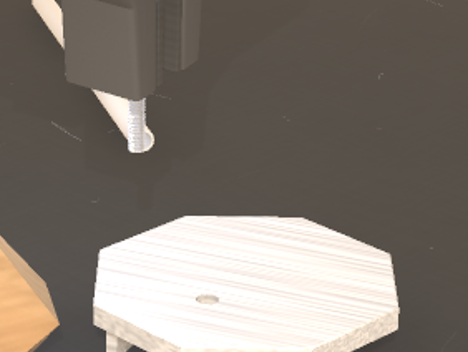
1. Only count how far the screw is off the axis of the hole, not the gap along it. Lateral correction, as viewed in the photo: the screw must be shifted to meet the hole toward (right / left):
Right
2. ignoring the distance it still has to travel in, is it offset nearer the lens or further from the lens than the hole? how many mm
further from the lens, 10.0 mm
